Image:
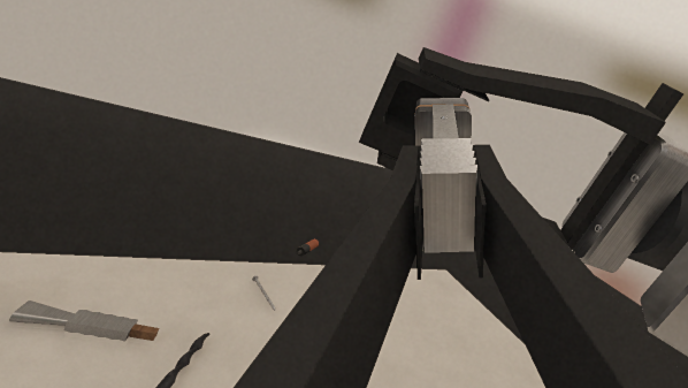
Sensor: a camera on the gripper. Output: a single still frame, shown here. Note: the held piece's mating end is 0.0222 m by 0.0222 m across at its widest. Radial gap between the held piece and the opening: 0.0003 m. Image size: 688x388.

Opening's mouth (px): (414, 110)
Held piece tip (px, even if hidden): (442, 121)
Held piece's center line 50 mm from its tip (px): (446, 176)
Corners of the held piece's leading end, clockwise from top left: (417, 98), (466, 98), (466, 143), (418, 144)
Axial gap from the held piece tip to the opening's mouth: 9 mm
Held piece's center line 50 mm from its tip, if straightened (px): (446, 176)
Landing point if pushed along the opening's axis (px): (441, 114)

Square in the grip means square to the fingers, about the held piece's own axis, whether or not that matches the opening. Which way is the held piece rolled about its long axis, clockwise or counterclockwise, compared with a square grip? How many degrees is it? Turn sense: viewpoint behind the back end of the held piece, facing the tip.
0 degrees

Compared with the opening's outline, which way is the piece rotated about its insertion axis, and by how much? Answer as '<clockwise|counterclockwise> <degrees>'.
counterclockwise 26

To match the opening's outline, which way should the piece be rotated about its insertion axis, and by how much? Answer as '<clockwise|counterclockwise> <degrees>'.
clockwise 26

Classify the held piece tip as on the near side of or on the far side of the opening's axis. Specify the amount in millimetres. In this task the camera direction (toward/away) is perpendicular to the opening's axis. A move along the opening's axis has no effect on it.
Far side, 2 mm

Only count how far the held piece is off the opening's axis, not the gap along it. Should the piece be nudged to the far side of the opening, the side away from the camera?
No
